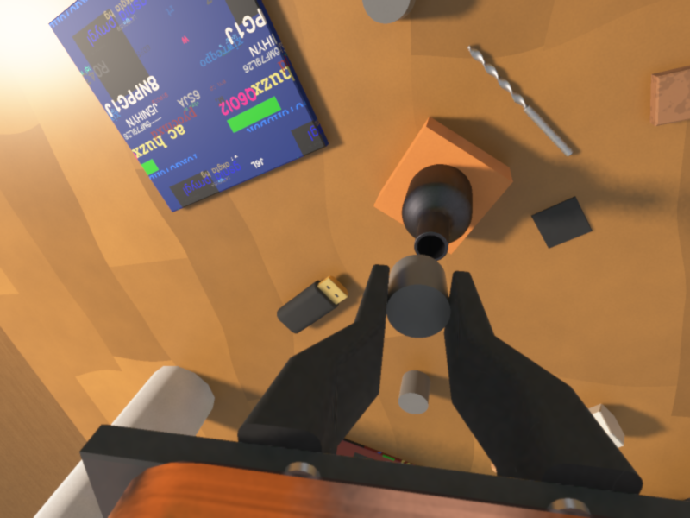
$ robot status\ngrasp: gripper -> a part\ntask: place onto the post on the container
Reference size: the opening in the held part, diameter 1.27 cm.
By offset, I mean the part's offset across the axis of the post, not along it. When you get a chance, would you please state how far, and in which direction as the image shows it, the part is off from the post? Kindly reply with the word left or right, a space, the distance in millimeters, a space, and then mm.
left 2.3 mm

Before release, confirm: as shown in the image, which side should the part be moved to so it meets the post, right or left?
Right

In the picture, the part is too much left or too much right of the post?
Too much left

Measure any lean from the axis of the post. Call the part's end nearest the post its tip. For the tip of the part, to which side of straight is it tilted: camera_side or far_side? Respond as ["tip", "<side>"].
["tip", "far_side"]

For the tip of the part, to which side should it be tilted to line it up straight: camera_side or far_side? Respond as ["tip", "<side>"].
["tip", "camera_side"]

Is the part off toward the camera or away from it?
away

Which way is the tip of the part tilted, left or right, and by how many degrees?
Left, 6 degrees

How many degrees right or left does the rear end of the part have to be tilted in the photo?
6° left.

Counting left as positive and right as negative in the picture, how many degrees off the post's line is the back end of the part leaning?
-6°
